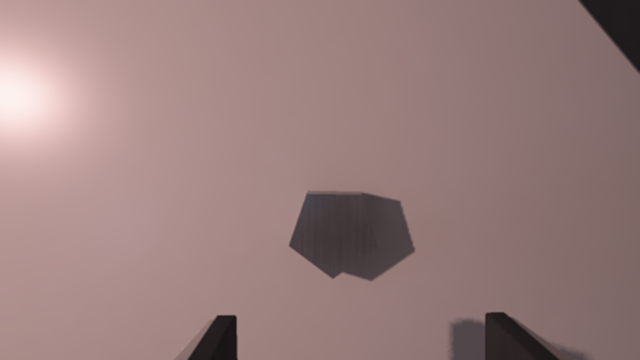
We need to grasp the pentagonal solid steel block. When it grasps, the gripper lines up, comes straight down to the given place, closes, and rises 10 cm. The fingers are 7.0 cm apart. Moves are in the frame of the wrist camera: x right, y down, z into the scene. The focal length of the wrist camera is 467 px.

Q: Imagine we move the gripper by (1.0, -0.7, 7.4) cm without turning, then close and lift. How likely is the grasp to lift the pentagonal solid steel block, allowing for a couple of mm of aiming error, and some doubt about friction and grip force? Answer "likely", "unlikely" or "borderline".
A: unlikely
